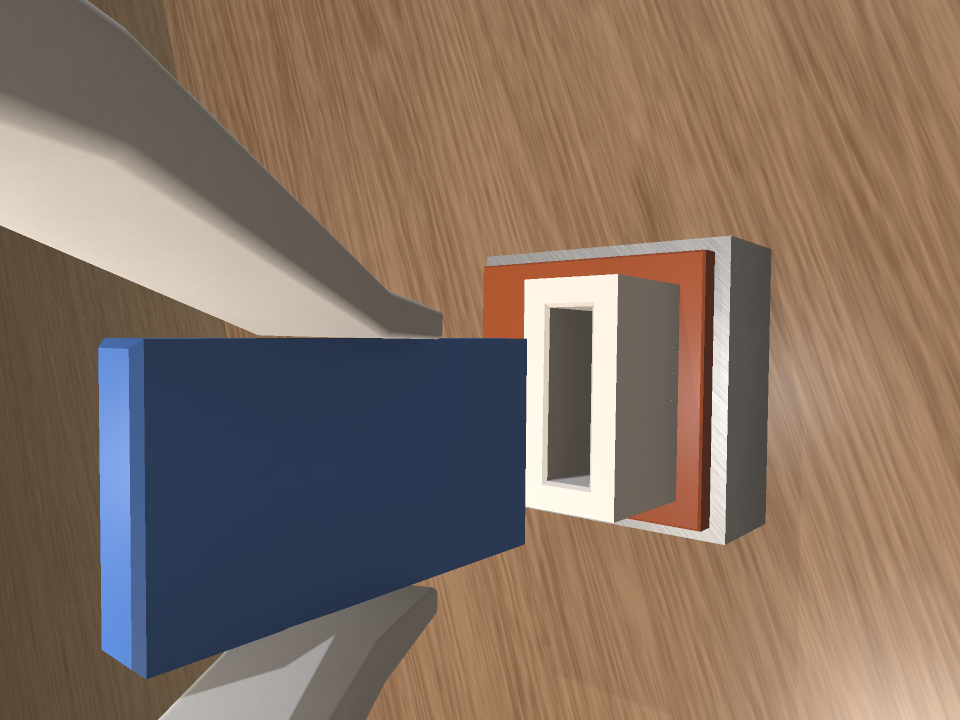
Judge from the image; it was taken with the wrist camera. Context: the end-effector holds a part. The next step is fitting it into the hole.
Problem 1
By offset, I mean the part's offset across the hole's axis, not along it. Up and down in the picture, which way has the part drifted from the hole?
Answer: Down

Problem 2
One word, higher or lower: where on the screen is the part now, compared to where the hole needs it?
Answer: lower

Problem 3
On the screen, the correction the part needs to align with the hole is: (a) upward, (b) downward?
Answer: (a) upward

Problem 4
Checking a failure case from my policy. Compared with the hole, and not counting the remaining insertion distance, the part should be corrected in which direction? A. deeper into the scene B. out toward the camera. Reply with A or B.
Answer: A

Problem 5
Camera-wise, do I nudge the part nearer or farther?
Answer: farther

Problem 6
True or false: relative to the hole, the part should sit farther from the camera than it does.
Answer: True
